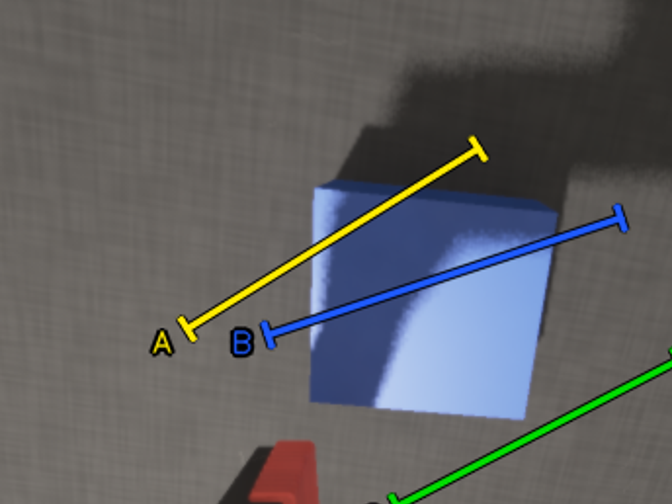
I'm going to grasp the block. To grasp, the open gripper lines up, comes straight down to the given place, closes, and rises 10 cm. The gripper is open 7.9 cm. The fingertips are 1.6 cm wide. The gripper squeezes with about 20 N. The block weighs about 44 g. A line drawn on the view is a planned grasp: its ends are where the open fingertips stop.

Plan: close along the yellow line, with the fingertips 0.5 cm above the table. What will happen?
It slips out as the fingers close.
